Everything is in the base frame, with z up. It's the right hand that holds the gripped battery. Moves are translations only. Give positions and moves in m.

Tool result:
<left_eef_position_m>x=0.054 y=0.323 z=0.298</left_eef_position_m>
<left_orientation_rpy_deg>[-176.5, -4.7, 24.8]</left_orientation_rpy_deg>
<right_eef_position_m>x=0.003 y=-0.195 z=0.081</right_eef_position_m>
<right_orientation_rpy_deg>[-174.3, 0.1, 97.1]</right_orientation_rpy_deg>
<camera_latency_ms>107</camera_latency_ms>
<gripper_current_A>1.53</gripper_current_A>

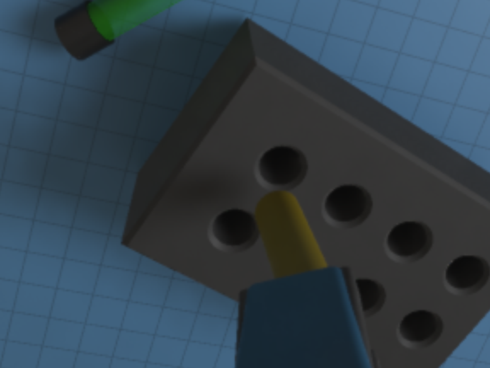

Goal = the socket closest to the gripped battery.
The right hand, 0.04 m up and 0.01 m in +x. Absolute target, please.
x=0.013 y=-0.195 z=0.121
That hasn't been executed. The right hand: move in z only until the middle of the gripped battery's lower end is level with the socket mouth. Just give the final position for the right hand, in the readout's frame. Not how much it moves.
x=0.003 y=-0.195 z=0.070
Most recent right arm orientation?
[-174.3, 0.1, 97.1]
